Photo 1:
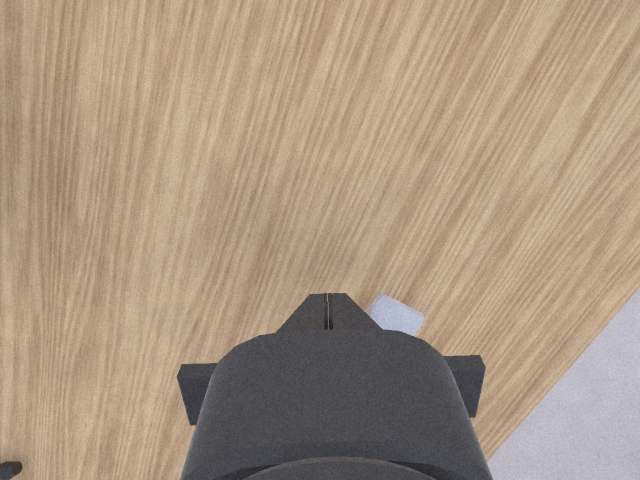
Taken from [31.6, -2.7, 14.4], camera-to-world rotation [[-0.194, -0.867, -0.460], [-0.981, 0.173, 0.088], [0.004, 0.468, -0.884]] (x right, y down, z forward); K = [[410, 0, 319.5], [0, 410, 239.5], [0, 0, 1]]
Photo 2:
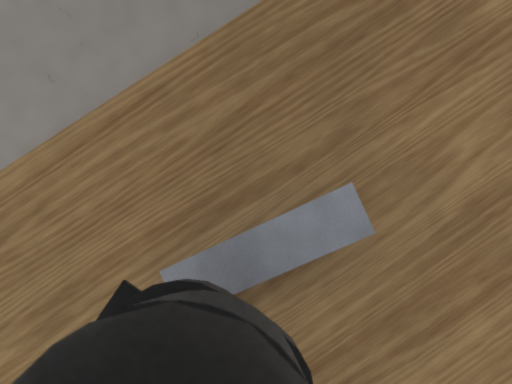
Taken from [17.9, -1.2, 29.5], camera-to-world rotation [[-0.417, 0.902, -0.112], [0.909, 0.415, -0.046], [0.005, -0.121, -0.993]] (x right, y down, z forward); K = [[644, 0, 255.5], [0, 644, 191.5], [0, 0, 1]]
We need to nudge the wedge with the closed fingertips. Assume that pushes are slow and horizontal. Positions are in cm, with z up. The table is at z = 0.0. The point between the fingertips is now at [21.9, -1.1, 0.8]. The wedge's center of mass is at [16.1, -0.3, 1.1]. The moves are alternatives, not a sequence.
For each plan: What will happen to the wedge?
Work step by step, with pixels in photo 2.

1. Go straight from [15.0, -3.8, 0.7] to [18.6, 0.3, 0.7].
Center of mass: [287, 241]
Path: [226, 187] to [275, 299]
Looking along the push, its line passes 1.5 cm right of the center of mass.
Pushing on the right turns it counterclockwise.
Answer: It slides, and turns counterclockwise by about 55° (seen from above).

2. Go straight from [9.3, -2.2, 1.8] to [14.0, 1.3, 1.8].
Center of mass: [287, 241]
Path: [313, 83] to [342, 213]
Looking along the push, its line passes 2.5 cm left of the center of mass.
Pushing on the left turns it clockwise.
Answer: It slides, and turns clockwise by about 20° (seen from above).

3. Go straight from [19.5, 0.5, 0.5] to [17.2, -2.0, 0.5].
Center of mass: [287, 241]
Path: [271, 318] to [241, 248]
Looking along the push, its line passes 2.0 cm left of the center of mass.
Pushing on the left turns it clockwise.
Answer: It slides, and turns clockwise by about 35° (seen from above).

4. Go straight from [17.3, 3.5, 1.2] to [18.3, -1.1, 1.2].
Center of mass: [287, 241]
Path: [355, 303] to [249, 279]
Looking along the push, its line passes 2.0 cm left of the center of mass.
Pushing on the left turns it clockwise.
Answer: It slides, and turns clockwise by about 15° (seen from above).

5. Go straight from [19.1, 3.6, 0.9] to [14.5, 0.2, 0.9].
Center of mass: [287, 241]
Path: [341, 342] to [313, 213]
Looking along the push, its line passes 1.4 cm right of the center of mass.
Pushing on the right turns it counterclockwise.
Answer: It slides, and turns counterclockwise by about 35° (seen from above).

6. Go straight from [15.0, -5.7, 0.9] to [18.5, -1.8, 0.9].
Center of mass: [287, 241]
Path: [188, 170] to [234, 278]
Looking along the push, its line passes 2.8 cm right of the center of mass.
Pushing on the right turns it counterclockwise.
Answer: It slides, and turns counterclockwise by about 30° (seen from above).

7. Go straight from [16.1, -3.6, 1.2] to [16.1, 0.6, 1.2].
Center of mass: [287, 241]
Path: [219, 210] to [307, 251]
The line of the push goes through the center of mass.
The fingertip meets that side 42° from head-on, so it slides along it, and the force ends up right of the center of mass.
That turns it counterclockwise.
Answer: It slides, and turns counterclockwise by about 25° (seen from above).

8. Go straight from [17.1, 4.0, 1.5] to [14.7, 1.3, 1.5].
Center of mass: [287, 241]
Path: [370, 305] to [334, 226]
Looking along the push, its line passes 2.1 cm right of the center of mass.
Pushing on the right turns it counterclockwise.
Answer: It slides, and turns counterclockwise by about 25° (seen from above).
